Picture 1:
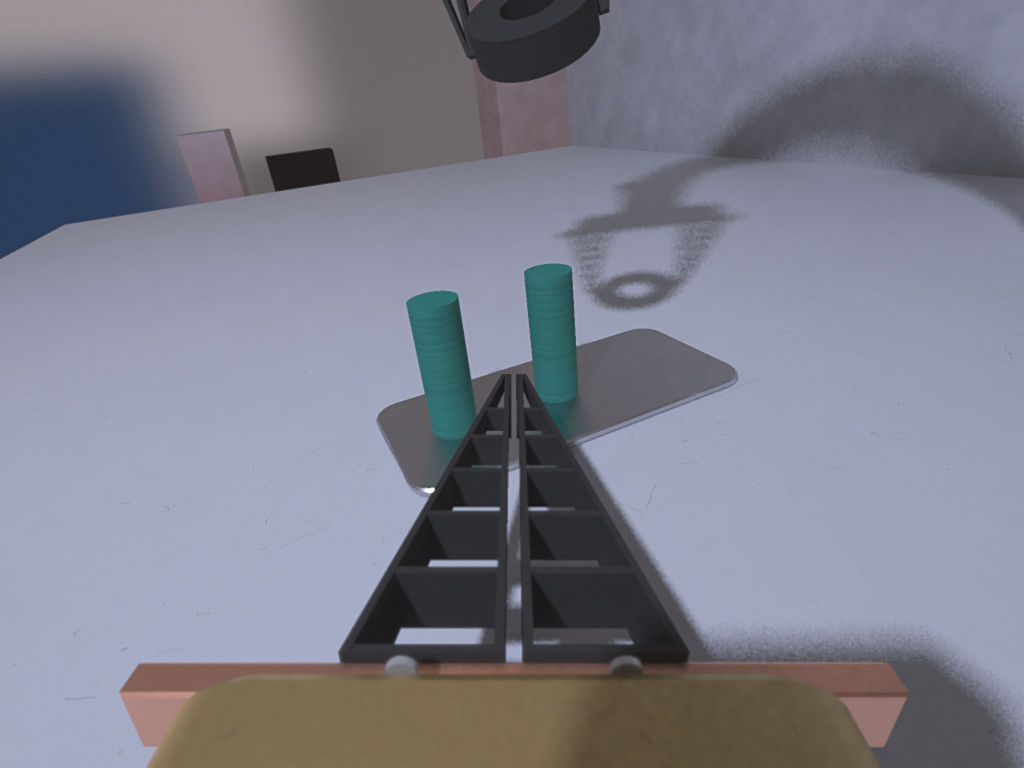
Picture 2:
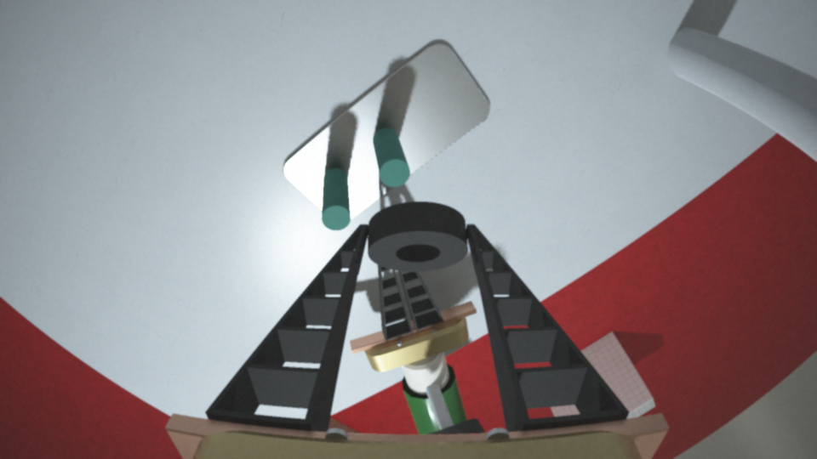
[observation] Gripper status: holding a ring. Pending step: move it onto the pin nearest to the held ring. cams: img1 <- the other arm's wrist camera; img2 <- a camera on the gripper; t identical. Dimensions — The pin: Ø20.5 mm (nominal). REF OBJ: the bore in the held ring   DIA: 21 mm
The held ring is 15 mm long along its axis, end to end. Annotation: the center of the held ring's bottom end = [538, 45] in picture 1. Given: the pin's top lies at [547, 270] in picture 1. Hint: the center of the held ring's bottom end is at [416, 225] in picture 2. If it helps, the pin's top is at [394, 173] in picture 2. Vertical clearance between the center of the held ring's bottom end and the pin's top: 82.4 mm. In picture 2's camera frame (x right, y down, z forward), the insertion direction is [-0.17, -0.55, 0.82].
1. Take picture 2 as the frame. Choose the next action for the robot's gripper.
Tilt the ring's tail end 12.6° right and 27.1° towards the camera, pivoting on its leading end. Shift the ring 0.004 m left and 0.012 m away from the camera. Then slide it straight on.
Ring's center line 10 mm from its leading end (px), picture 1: [531, 17]
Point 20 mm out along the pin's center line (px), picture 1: [544, 222]
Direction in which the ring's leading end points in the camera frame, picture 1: [0.29, 0.53, 0.80]
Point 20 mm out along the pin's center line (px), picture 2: [398, 187]
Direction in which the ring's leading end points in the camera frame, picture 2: [-0.03, -0.89, 0.45]
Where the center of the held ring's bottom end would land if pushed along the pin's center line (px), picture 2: [395, 155]
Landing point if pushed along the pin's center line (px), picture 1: [553, 261]
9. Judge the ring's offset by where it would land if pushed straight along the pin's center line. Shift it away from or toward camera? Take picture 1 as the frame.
Toward
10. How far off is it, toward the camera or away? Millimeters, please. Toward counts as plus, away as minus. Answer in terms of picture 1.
-13 mm
